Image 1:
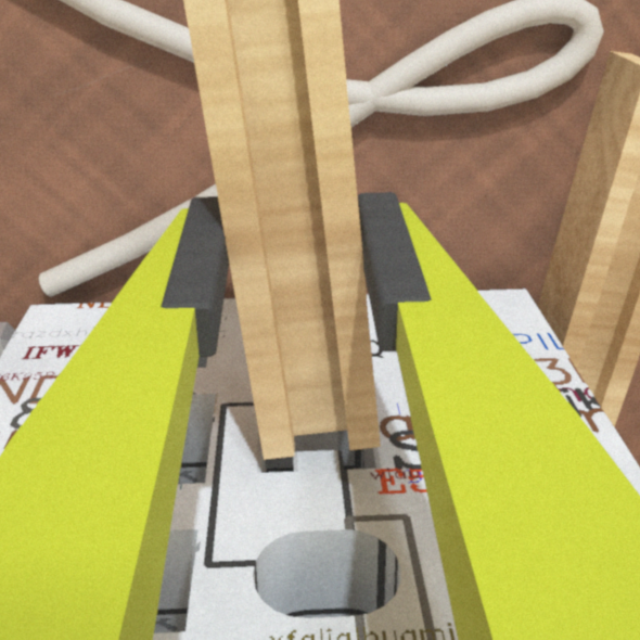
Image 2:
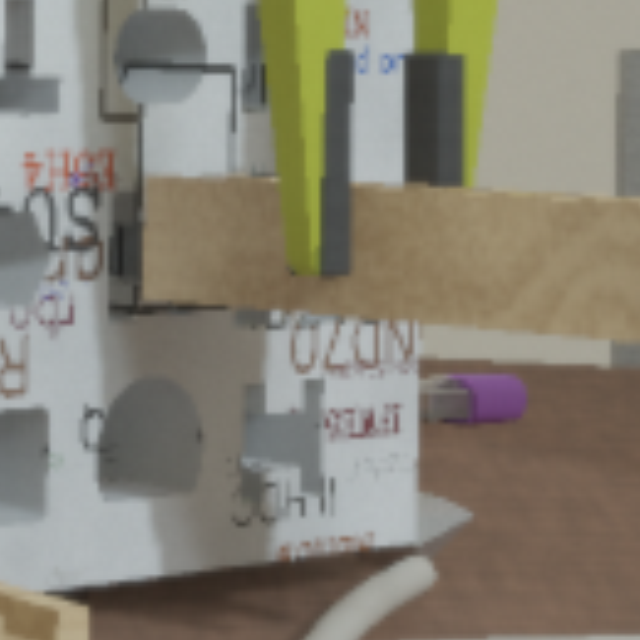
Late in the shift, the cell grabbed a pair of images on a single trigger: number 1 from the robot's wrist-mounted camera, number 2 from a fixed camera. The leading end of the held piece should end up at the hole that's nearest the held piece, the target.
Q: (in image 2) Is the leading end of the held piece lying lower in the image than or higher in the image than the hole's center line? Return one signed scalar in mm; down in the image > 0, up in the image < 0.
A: -4

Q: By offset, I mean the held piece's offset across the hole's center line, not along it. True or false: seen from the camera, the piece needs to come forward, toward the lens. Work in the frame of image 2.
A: False

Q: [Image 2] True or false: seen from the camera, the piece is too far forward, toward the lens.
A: True

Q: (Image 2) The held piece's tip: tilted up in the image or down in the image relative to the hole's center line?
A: down

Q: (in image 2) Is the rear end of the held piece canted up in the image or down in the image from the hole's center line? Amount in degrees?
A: 2° up

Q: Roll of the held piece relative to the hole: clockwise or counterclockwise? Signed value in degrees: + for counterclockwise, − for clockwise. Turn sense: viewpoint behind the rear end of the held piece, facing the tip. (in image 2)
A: -1

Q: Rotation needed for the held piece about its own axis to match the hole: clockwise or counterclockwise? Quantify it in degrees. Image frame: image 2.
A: 1° counterclockwise

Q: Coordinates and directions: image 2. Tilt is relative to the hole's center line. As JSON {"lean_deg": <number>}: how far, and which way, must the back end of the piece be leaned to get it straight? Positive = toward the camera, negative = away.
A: {"lean_deg": 5}

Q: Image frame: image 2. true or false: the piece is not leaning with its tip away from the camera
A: true

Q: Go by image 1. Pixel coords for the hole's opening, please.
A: (316,430)

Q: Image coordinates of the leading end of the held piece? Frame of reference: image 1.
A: (319,415)

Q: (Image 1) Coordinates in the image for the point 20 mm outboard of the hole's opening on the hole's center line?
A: (314,339)

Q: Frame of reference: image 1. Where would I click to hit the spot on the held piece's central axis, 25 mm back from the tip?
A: (303,295)

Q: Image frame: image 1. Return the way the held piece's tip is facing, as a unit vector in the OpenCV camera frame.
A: [0.11, 0.90, 0.41]

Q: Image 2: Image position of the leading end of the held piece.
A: (181,235)

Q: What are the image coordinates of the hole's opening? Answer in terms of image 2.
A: (155,254)

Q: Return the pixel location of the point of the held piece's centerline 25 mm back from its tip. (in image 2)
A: (307,244)

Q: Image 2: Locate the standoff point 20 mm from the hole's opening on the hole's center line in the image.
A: (246,265)

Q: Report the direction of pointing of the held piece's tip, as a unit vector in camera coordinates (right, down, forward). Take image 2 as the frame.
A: [-0.71, 0.02, 0.70]

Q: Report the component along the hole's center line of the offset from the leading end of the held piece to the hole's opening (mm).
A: 6

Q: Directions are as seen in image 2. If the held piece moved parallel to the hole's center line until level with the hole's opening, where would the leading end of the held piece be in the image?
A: (153,232)

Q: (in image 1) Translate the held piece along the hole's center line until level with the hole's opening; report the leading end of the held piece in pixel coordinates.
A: (320,443)
